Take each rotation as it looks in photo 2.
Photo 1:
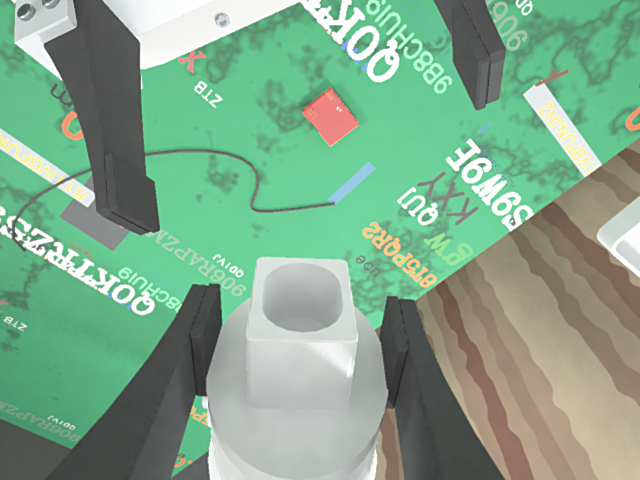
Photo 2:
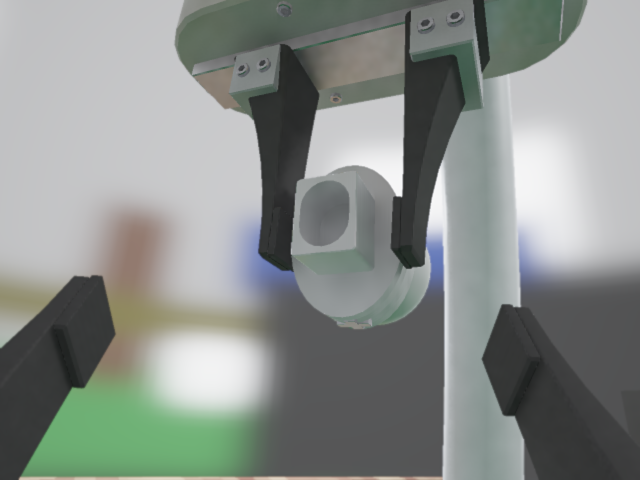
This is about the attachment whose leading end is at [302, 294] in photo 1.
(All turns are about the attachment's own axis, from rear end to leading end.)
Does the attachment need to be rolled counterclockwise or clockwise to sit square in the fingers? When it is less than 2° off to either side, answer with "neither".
Clockwise

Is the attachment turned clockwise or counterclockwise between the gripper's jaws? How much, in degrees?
Counterclockwise, 3.2°
